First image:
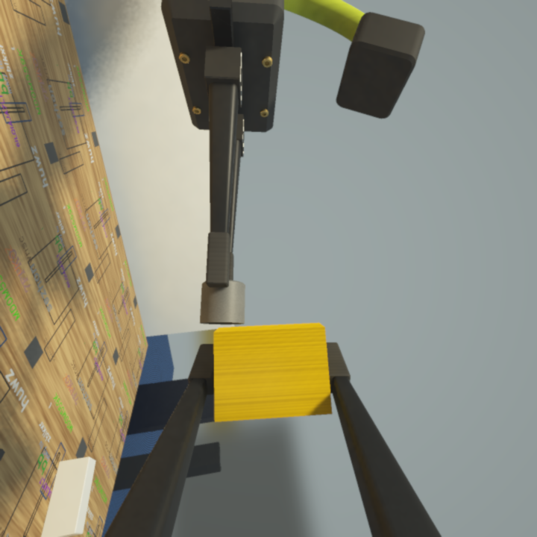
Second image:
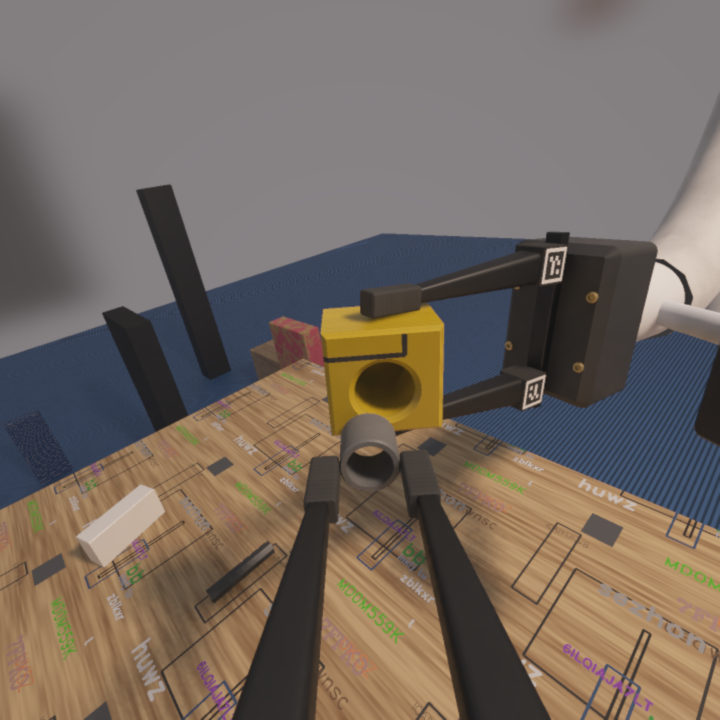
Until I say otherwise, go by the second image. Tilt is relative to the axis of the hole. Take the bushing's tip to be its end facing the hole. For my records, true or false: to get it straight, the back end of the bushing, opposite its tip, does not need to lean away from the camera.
False
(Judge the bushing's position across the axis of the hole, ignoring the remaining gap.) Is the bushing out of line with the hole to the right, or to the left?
left
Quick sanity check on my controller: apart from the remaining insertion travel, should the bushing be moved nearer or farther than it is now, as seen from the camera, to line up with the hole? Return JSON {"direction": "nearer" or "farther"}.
{"direction": "nearer"}
